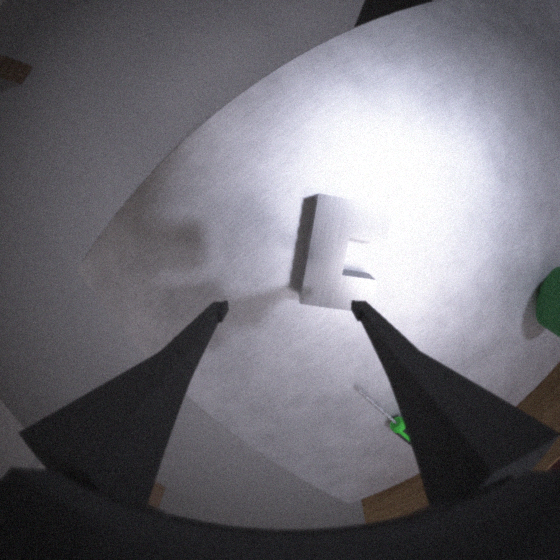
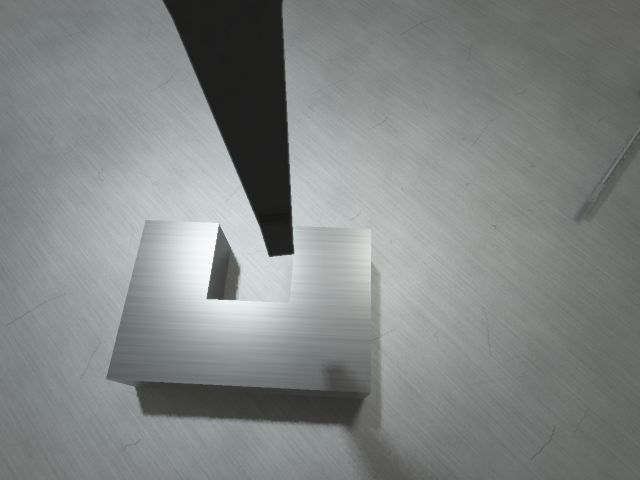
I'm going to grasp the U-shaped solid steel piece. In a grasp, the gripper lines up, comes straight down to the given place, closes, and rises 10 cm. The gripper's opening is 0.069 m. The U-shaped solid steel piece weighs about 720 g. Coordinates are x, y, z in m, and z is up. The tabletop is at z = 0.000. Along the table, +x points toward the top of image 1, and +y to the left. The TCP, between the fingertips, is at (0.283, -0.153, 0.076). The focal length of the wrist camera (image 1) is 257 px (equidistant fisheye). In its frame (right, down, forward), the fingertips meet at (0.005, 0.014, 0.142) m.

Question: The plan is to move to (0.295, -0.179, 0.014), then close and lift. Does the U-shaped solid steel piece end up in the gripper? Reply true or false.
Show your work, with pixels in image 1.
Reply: Open fingertips: (278, 260) and (365, 260)
Their height above the table: 0.014 m
Way in: clear.
The fingers overlap it by 0.009 m from their tips.
Width at the pads: 0.029 m
Once gripped, the pads press on it about 10° from head-on.
Weight: about 720 g
Center of mass: (340, 253), 0.013 m horizontally from the middle of where it's gripped
The pads can hold that.
Answer: true

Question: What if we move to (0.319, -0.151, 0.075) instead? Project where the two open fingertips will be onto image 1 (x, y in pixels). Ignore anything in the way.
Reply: (222, 241) and (351, 240)

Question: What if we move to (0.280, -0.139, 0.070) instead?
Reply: (207, 304) and (324, 304)

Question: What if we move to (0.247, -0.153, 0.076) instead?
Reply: (233, 357) and (344, 357)

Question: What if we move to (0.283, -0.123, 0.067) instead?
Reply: (185, 298) and (297, 298)
